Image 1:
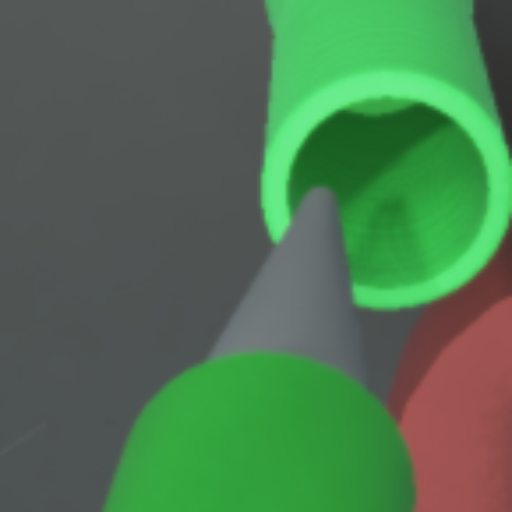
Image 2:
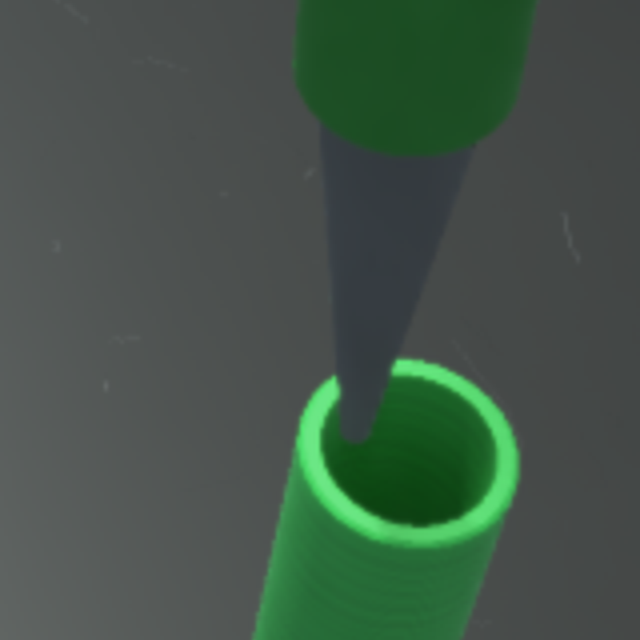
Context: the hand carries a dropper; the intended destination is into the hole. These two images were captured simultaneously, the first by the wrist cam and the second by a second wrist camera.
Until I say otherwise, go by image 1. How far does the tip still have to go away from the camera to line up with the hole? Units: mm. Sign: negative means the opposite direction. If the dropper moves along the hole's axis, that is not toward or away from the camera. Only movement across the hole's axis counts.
0
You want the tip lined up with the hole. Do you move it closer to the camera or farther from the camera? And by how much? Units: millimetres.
0 mm
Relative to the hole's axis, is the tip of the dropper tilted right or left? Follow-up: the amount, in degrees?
right, 3 deg
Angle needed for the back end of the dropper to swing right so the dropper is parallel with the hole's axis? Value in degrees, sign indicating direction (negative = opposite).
3
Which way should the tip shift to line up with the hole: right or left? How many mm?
right, 5 mm
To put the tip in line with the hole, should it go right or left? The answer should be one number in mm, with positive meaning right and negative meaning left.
5
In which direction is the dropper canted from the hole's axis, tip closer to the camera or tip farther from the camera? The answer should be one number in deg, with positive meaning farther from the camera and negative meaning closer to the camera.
0
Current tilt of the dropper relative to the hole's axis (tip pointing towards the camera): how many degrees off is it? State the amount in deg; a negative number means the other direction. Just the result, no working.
0
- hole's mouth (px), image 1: x=387, y=194
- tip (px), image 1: x=320, y=202
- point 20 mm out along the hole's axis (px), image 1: x=396, y=296
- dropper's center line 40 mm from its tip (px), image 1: x=275, y=445
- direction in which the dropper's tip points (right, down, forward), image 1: [0.11, -0.33, 0.94]
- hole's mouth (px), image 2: x=408, y=448
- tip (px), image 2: x=354, y=430
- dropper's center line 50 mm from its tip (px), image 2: x=412, y=21
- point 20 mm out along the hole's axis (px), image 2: x=449, y=308
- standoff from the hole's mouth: 3 mm
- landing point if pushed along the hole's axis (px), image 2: x=350, y=448
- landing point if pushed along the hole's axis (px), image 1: x=320, y=190
